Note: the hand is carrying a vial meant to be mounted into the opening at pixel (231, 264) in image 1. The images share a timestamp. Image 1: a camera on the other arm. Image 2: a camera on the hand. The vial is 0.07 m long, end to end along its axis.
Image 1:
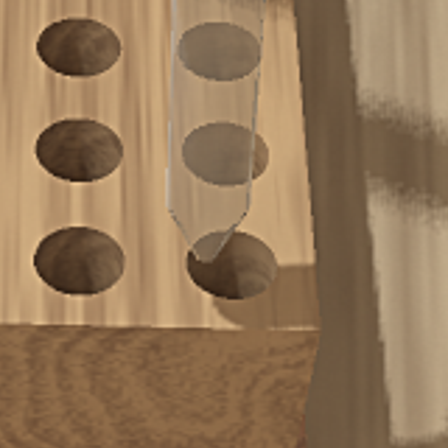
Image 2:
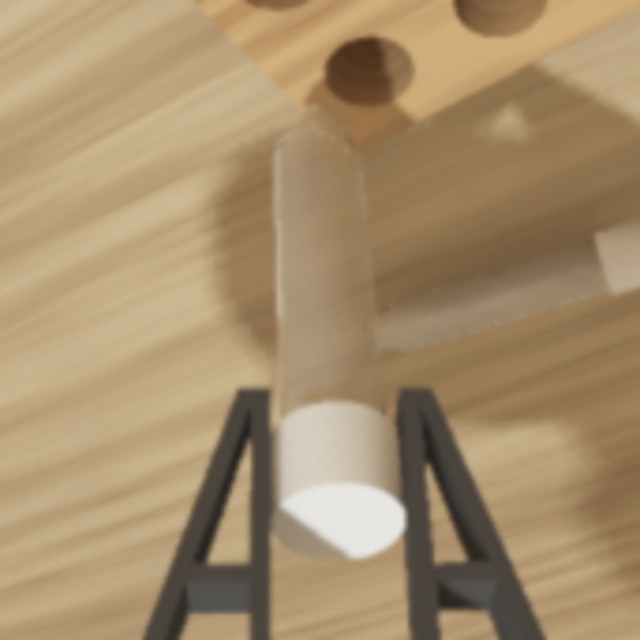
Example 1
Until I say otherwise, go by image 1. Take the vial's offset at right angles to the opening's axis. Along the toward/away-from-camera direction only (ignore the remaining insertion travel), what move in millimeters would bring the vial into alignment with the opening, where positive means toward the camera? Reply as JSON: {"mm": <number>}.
{"mm": -7}
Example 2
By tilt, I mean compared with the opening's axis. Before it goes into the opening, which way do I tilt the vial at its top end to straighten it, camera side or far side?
Camera side
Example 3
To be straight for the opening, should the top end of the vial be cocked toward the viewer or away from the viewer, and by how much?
Toward the viewer, 2.5°
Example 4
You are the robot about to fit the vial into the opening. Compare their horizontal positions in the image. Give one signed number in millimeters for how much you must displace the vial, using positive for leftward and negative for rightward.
-4 mm
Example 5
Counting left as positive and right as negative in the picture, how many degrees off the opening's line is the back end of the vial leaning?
3.4°
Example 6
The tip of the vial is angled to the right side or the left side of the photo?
It is angled to the right side.
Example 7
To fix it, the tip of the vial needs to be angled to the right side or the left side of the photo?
It needs to be angled to the left side.
